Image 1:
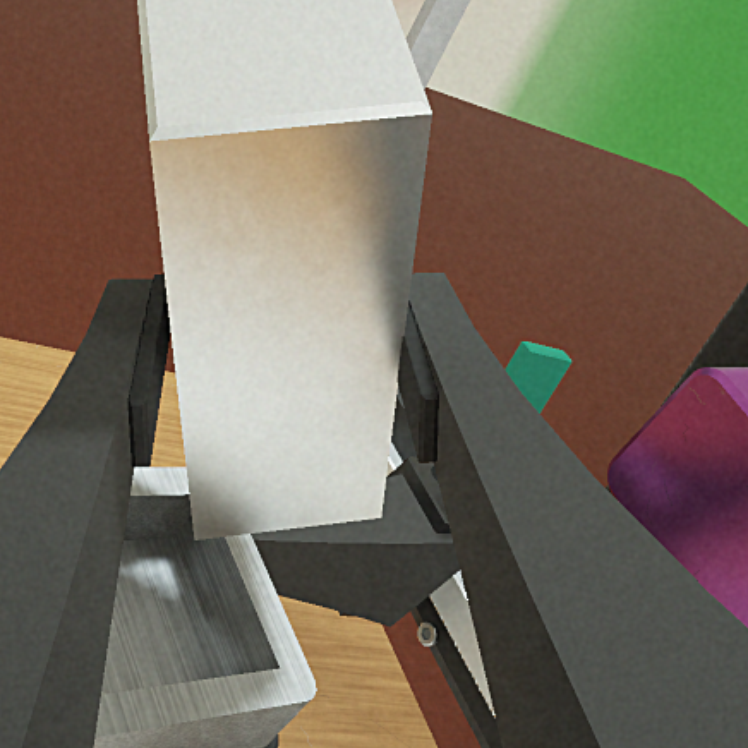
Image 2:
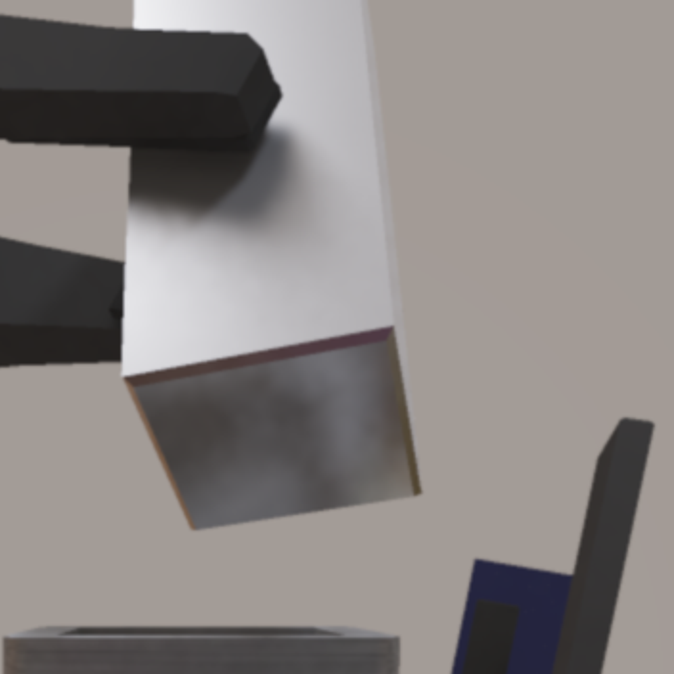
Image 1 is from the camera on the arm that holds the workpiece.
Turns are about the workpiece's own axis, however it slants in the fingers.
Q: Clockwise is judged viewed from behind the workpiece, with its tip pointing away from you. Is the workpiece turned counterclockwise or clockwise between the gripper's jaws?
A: Counterclockwise

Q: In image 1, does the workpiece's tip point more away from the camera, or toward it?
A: Away

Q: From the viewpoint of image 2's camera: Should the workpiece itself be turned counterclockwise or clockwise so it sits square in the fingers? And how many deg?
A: Counterclockwise, 6°

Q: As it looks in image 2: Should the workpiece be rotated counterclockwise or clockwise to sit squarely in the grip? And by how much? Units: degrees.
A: Counterclockwise, 6°

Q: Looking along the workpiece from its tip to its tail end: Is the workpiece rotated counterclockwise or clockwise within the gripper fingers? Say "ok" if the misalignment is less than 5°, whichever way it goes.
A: Clockwise
